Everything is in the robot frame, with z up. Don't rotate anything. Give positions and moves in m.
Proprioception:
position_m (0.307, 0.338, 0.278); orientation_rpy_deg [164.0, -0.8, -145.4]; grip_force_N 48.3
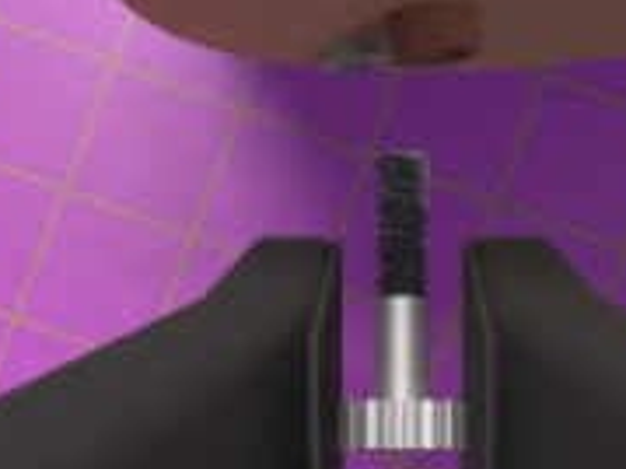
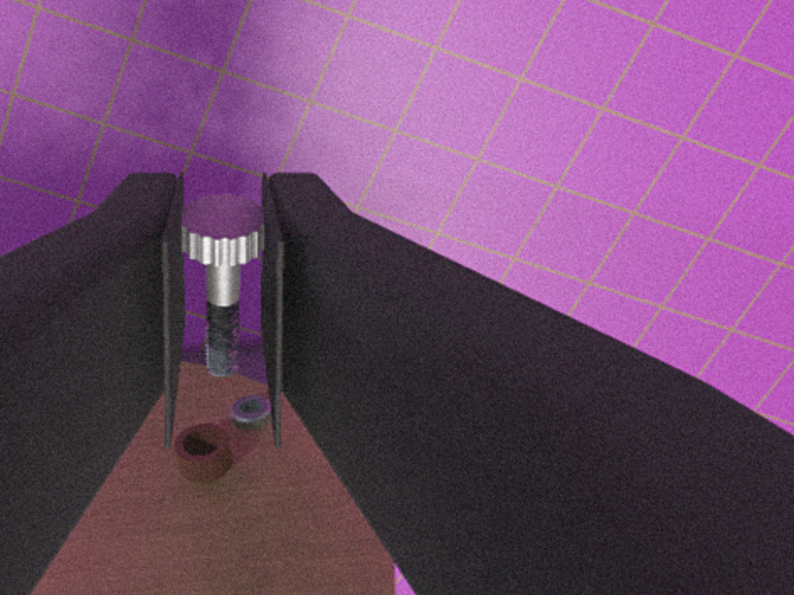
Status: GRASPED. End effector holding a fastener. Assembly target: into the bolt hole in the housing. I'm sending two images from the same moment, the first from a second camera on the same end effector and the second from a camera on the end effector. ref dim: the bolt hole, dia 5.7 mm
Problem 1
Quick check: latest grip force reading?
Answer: 48.3 N
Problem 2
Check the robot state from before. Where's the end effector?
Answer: (0.307, 0.338, 0.278)
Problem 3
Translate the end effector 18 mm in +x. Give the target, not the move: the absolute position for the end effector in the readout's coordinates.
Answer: (0.325, 0.338, 0.278)
